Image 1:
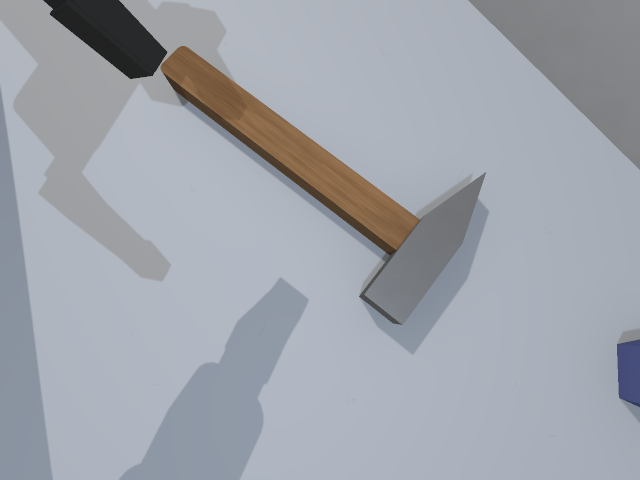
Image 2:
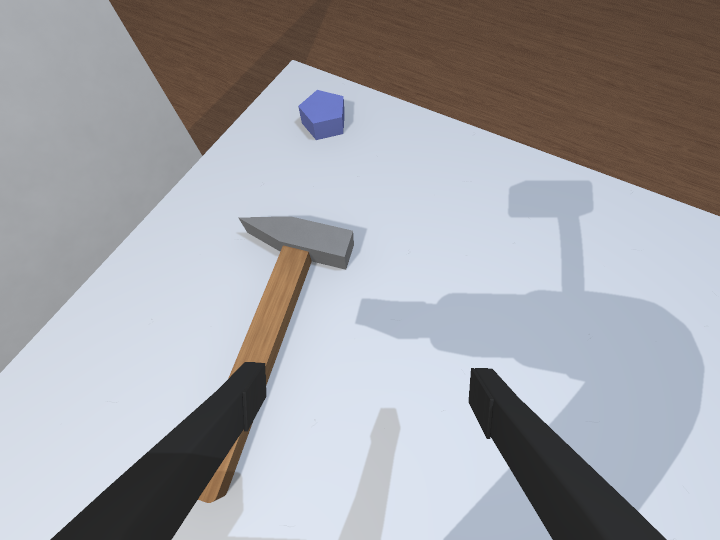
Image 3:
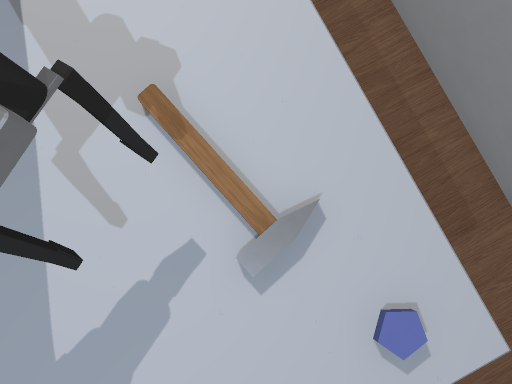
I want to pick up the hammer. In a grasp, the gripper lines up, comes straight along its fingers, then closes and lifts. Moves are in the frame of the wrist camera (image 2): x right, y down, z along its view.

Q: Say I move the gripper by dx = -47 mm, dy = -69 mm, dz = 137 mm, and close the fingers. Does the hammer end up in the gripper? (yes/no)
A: yes

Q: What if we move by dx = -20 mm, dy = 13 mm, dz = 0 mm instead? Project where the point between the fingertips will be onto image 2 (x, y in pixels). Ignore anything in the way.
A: (323, 408)

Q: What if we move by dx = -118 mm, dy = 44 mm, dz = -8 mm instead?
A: (103, 487)

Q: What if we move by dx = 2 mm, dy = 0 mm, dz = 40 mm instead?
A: (368, 360)

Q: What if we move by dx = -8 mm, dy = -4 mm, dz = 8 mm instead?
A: (349, 369)
